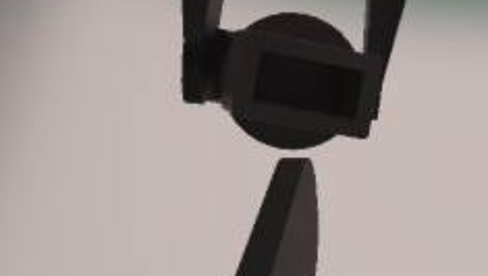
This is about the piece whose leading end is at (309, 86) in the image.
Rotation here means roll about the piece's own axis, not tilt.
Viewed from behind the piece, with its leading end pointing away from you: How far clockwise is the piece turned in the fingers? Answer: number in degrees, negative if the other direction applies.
-6

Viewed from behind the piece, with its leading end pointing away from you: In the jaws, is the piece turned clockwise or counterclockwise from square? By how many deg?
counterclockwise, 6 degrees
